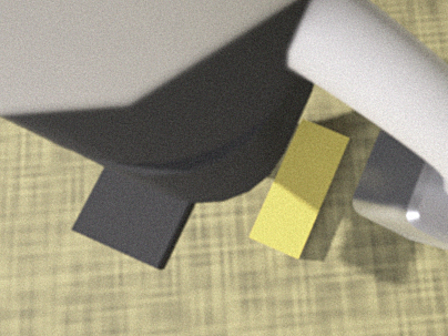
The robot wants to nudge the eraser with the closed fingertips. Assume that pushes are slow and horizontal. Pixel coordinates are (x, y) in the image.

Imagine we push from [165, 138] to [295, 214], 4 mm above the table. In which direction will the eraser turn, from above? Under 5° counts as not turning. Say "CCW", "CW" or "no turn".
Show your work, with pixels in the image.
In the image, it goes mostly right.
The center of mass is at [300, 188].
The push's line passes below the center of mass.
Pushing right, below the center of mass, turns it counterclockwise.
Answer: CCW
